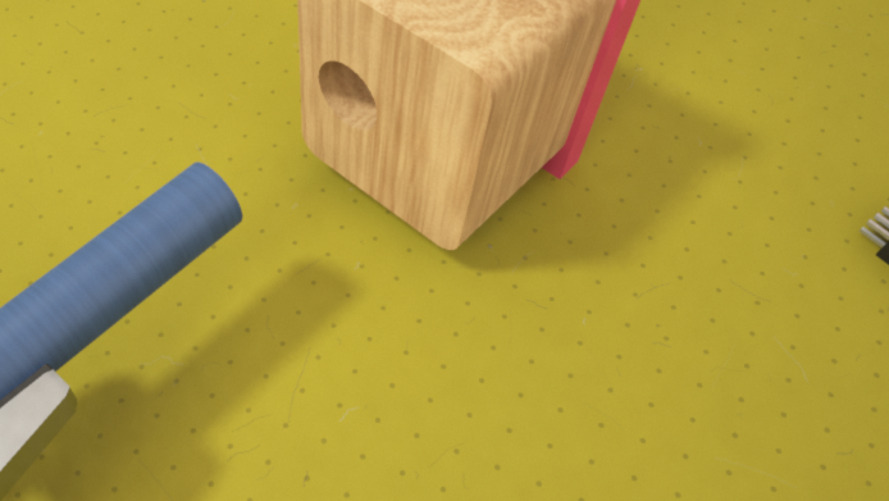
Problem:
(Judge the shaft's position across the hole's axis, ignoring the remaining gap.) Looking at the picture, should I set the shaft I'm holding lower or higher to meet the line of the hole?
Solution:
lower
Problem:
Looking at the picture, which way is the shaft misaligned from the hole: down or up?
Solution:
Up
